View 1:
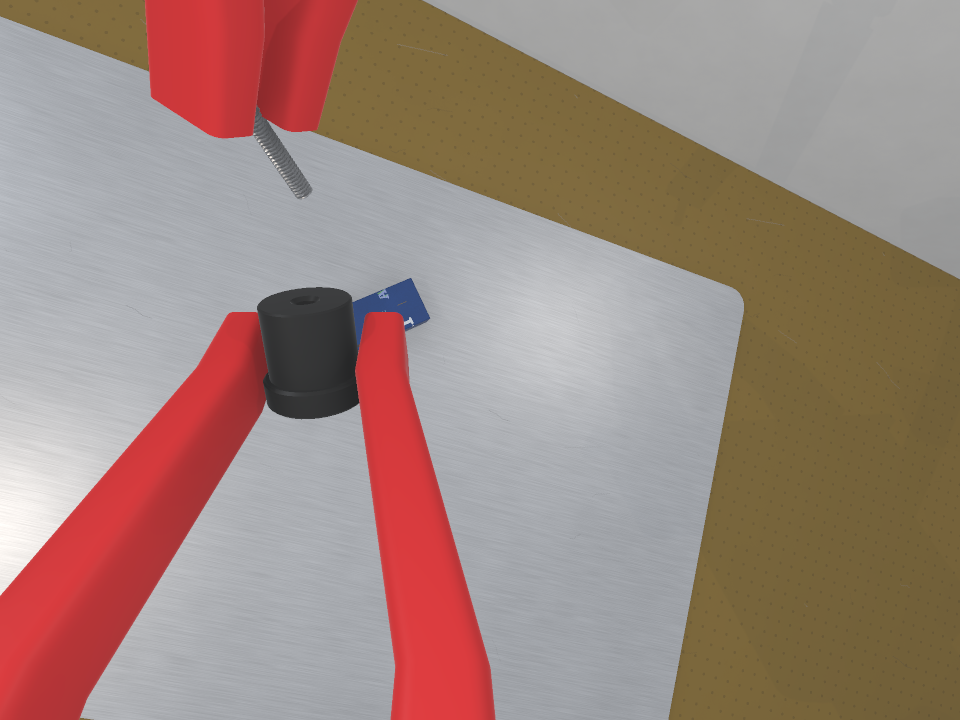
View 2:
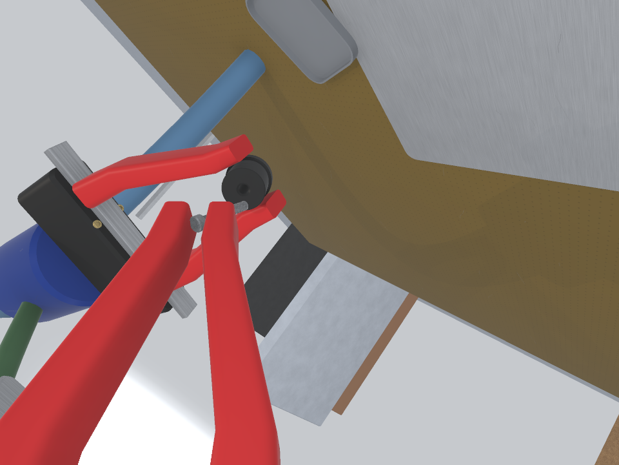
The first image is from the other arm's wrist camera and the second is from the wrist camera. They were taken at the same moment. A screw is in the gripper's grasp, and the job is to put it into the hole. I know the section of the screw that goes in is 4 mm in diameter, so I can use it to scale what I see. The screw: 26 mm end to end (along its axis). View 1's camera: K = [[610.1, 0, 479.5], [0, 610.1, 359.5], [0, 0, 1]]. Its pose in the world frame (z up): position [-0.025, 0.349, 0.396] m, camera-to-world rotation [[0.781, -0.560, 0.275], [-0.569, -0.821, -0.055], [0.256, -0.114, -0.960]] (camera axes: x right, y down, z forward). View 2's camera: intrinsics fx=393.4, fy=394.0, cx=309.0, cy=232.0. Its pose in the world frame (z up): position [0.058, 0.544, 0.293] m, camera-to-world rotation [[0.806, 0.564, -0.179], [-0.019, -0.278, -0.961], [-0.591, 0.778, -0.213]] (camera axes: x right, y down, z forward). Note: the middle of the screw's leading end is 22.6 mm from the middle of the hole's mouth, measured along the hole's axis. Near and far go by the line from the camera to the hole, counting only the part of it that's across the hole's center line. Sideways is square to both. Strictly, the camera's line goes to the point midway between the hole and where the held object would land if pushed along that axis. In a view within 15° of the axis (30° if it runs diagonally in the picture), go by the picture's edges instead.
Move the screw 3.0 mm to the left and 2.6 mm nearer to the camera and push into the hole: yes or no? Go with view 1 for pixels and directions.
No. Swing the screw's back end 24° to the right and 26° further from the camera, pivoting on its tip. Then make that move, and slide it straight in.
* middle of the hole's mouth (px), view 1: [304, 300]
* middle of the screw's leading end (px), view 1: [304, 193]
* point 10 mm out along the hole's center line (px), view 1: [298, 255]
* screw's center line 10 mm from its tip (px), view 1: [278, 155]
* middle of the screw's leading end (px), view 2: [245, 205]
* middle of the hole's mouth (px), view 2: [243, 189]
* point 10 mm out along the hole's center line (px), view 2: [240, 195]
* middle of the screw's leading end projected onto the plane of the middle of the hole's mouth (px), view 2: [252, 190]
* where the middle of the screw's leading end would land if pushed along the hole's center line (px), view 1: [318, 295]
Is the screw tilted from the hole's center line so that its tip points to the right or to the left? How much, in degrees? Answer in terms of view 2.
30° right
